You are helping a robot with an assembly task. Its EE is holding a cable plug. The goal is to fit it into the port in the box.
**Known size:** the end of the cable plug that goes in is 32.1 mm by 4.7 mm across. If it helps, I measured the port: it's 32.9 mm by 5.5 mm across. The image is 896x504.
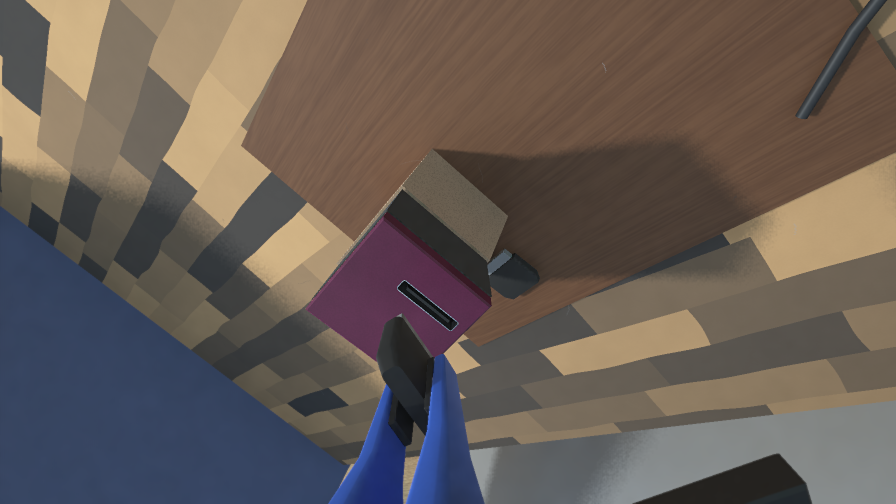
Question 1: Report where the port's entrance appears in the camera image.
[427, 306]
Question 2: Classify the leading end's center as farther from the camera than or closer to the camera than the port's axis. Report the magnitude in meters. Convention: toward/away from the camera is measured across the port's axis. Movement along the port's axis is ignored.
closer, 0.0053 m
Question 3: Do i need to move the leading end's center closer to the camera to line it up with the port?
no
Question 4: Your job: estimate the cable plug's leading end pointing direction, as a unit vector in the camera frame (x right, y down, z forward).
[-0.04, -0.24, 0.97]
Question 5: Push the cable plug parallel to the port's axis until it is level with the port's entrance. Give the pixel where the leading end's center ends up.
[431, 296]
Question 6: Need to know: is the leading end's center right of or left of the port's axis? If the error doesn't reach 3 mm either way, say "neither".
neither
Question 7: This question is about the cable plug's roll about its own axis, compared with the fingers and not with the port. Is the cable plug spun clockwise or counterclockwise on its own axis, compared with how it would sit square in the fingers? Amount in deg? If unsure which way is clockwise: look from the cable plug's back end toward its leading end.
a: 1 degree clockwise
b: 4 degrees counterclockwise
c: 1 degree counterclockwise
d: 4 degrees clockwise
b
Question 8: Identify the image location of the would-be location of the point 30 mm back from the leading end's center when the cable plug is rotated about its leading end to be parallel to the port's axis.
[412, 407]
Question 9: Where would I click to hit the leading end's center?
[421, 351]
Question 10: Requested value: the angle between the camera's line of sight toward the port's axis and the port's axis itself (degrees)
27 degrees
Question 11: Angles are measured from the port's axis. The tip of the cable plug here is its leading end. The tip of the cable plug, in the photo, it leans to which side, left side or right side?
left
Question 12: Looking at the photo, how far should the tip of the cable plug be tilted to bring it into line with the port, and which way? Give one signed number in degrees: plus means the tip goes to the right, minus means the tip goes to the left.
3°
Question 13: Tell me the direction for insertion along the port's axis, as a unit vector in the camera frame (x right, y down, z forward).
[0.03, -0.32, 0.95]
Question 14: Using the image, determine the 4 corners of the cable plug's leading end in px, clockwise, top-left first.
[391, 319], [402, 312], [450, 381], [439, 387]
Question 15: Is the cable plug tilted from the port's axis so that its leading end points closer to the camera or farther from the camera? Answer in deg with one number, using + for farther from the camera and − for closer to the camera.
+6
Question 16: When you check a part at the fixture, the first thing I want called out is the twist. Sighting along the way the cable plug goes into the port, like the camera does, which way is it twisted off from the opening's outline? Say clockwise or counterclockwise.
clockwise
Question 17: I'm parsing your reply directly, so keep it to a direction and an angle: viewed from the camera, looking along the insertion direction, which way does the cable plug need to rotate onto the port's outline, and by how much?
counterclockwise 17°
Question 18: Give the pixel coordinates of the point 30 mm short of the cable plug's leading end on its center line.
[419, 399]
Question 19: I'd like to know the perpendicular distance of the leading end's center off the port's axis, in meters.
0.0054 m
